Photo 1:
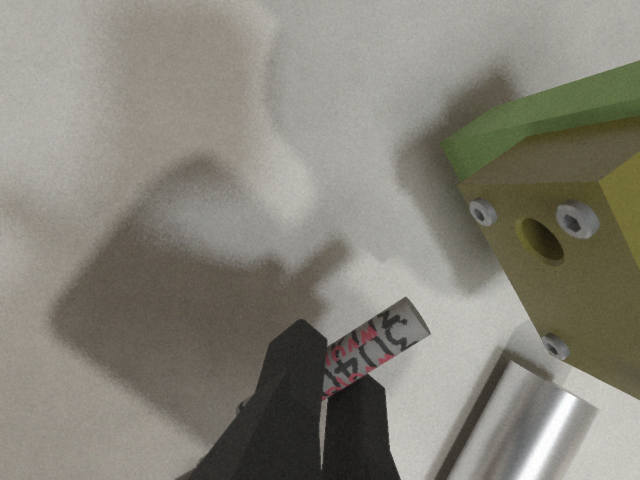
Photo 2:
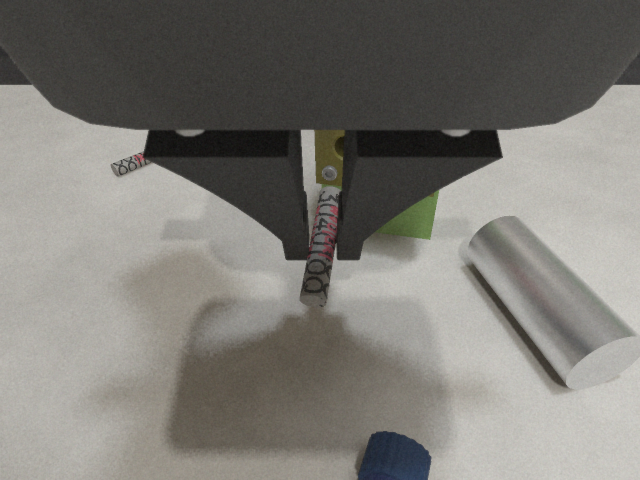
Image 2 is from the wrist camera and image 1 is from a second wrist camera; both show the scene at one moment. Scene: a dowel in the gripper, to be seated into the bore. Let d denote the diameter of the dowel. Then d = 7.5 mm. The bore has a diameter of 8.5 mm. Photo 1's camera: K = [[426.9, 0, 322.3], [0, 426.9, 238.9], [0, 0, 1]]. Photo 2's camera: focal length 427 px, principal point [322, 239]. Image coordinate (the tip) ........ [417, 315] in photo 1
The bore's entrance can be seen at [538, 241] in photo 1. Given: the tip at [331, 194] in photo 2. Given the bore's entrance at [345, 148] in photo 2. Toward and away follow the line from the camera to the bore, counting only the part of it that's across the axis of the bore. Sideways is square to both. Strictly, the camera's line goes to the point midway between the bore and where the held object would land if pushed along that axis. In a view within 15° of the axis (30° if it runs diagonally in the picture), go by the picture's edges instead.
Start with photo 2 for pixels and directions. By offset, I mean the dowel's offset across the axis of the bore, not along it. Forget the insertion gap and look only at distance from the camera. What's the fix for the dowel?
Move it toward the camera.
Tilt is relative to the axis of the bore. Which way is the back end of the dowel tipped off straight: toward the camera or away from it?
The back end is tipped away from the camera.
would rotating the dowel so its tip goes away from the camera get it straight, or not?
yes
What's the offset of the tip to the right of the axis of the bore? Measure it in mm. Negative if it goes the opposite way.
2
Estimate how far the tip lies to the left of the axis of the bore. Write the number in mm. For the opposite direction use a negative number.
-2
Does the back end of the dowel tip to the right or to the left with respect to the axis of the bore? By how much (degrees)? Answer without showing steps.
right, 10°
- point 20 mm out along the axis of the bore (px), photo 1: [443, 311]
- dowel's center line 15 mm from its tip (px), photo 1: [346, 360]
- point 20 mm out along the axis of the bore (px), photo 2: [333, 177]
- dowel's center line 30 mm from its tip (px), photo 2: [317, 277]
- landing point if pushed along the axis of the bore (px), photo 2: [346, 159]
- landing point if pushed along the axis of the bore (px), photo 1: [521, 239]
